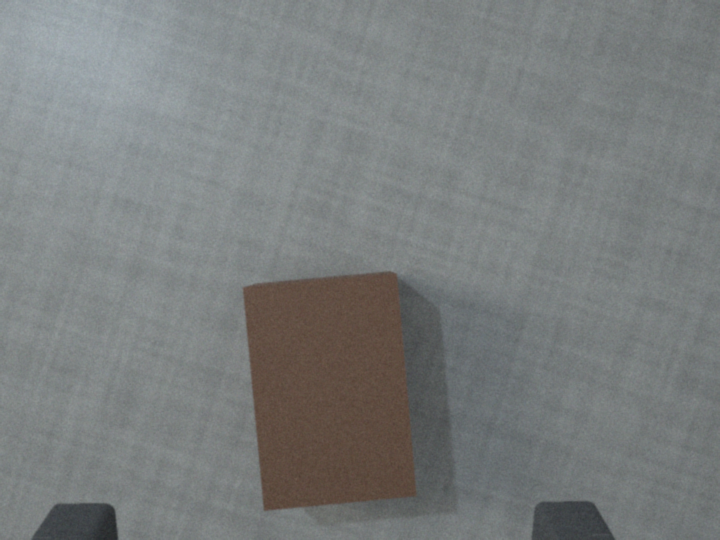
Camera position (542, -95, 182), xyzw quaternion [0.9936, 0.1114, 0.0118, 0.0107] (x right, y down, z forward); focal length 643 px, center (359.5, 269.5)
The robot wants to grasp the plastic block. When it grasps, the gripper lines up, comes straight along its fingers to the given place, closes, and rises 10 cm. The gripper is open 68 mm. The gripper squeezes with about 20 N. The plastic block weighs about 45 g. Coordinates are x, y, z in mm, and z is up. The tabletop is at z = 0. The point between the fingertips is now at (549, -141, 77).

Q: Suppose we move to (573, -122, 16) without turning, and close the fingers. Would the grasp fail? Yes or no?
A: Yes

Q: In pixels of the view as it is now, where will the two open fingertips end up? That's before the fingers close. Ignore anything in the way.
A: (308, 381) and (568, 381)

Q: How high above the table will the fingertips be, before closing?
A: 16 mm

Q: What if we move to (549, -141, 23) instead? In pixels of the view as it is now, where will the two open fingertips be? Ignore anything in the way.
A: (195, 441) and (469, 440)

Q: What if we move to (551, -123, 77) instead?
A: (155, 432) and (567, 431)
